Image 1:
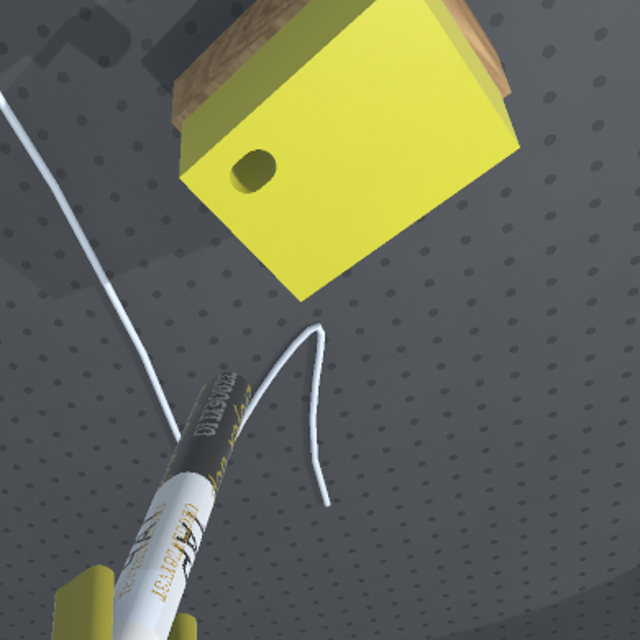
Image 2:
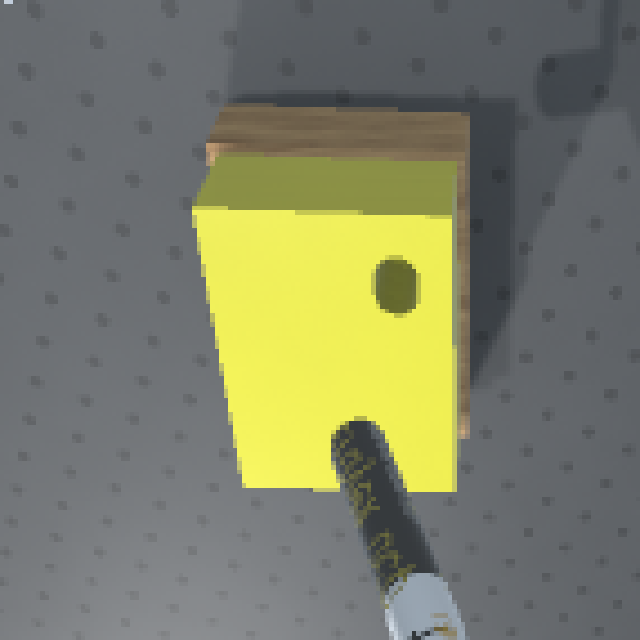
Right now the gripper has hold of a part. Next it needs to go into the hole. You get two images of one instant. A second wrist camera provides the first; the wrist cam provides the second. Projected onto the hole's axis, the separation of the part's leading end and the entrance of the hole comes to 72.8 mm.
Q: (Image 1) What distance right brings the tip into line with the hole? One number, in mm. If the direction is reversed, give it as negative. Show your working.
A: Tip at [225, 394], hole at [252, 172]
Gap along the axis ≈ 72.8 mm
Pushed straight in, it lands at [225, 195]
Its miss has a component of 28.4 px left
Scale that way ≈ 4.02 px/mm
Offset = 28.4 / 4.02 = 7.1 mm
Final answer: 7.1
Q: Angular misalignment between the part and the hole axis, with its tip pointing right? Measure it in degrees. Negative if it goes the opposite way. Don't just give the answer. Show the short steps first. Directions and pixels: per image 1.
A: Tip at [225, 394]
50 mm back along its center line: [168, 540]
If it were straight, that would be at [225, 593]
The difference has a component of 53.2 px left
At about 5.9 px/mm, that's 53.2 / 5.9 = 9.0 mm
Its back end leans asin(9.0 / 50) = 10° that way, so its tip points right
Final answer: 10
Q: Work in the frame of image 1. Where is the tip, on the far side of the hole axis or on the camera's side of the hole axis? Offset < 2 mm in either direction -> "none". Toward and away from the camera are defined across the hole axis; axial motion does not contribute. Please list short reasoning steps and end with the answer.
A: Image 1: tip at [225, 394], hole at [252, 172]
Image 2: tip at [358, 450], hole at [396, 286]
Let g be the gap along the axis, d the offset away from image 1's camera, and s the offset to the right in image 1
s ≈ -7.1 mm
In image 1 it looks 40.9 mm out along the axis: 0.5 g + 0.87 d + 0.03 s = 40.9
In image 2 it looks 24.3 mm out along the axis: 0.44 g - 0.41 d + 0.79 s = 24.3
Solving: g = 72.9 mm, d = 5.3 mm
Final answer: Far side
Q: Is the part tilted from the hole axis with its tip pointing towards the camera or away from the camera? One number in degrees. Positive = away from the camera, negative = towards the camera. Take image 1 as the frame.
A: 14
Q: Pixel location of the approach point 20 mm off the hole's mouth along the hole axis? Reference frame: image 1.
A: [254, 218]
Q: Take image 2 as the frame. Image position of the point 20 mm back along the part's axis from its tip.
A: [387, 528]
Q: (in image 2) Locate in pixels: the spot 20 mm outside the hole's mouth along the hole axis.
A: [388, 335]
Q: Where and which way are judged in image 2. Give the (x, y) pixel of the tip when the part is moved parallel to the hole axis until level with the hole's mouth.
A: [393, 241]
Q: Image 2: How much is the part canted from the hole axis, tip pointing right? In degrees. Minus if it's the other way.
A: -18
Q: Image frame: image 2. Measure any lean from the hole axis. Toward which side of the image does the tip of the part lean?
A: Left
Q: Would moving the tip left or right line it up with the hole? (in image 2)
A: Right
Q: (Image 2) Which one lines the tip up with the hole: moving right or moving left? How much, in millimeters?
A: 1.9 mm right
